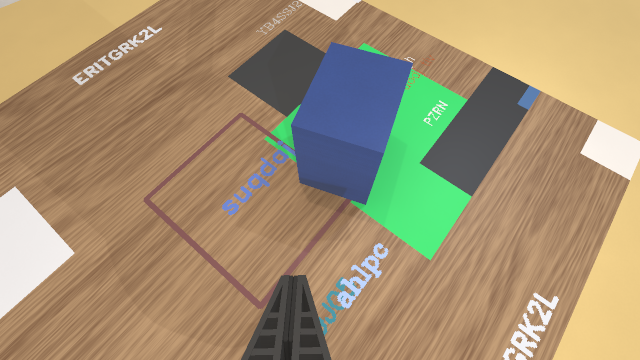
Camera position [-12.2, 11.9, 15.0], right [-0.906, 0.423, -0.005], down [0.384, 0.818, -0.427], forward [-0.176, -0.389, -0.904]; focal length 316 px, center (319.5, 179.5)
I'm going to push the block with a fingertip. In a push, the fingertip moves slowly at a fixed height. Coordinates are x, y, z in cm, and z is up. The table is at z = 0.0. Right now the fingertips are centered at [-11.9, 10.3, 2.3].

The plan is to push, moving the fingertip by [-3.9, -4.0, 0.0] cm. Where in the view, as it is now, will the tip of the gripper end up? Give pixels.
[339, 165]

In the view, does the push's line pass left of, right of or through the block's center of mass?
Through it

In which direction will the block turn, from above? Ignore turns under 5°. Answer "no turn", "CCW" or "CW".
no turn

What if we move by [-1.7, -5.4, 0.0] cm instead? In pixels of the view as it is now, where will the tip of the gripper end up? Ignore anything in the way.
[282, 161]

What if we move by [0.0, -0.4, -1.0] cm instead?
[292, 283]

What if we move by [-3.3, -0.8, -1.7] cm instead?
[357, 245]

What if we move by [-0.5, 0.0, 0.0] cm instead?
[307, 283]

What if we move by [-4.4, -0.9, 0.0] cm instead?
[382, 222]

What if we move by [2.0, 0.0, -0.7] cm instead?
[248, 315]
